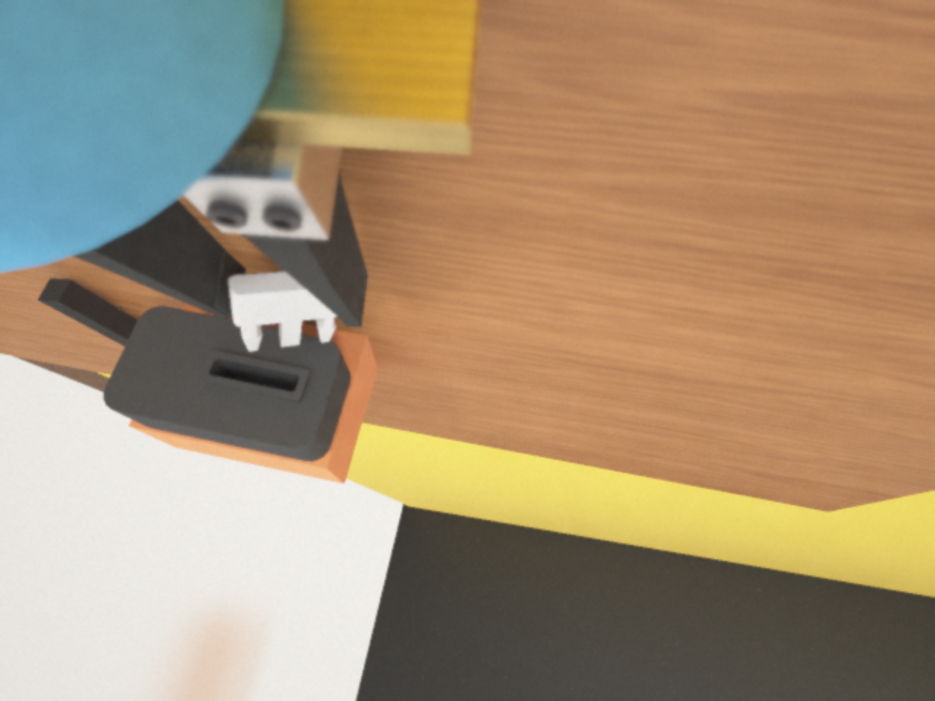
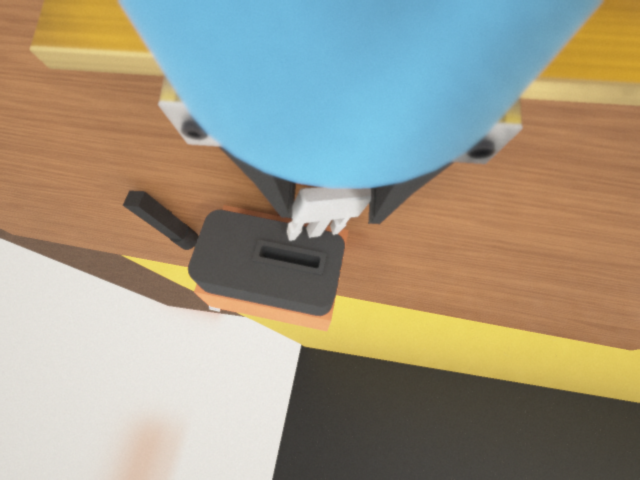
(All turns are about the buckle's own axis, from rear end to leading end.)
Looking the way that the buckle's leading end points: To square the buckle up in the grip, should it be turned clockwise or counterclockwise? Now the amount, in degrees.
22° clockwise

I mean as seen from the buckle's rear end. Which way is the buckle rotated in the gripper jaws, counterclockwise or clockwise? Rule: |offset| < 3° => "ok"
Counterclockwise

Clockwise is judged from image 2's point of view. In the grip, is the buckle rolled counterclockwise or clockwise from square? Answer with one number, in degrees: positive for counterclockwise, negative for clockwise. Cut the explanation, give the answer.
22

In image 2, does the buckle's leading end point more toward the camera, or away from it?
Away

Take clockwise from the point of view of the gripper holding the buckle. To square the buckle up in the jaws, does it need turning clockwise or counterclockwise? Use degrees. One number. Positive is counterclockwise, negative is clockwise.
-22
